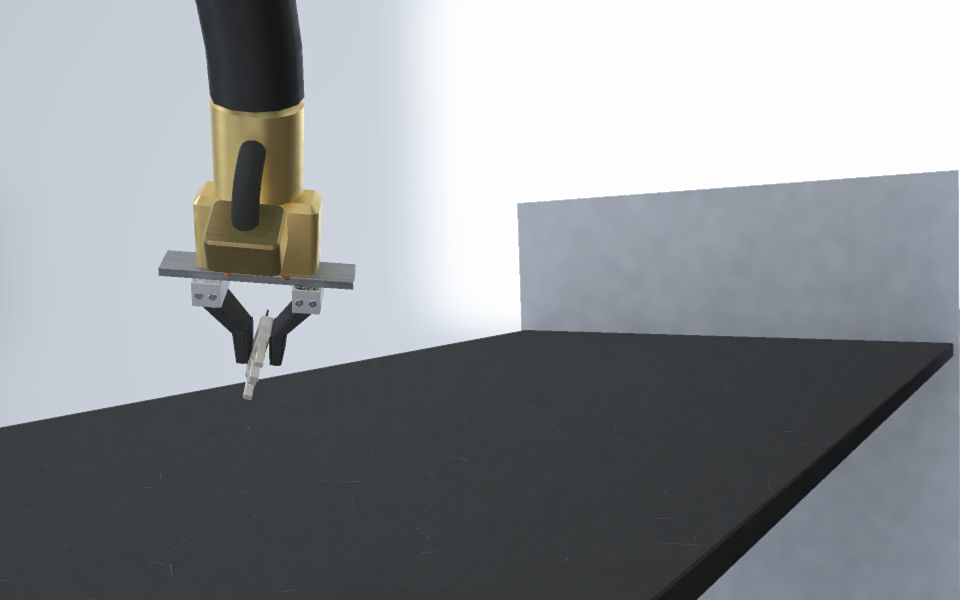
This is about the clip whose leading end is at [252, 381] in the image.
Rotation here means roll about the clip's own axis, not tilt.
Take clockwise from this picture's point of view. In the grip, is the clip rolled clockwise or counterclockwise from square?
Clockwise
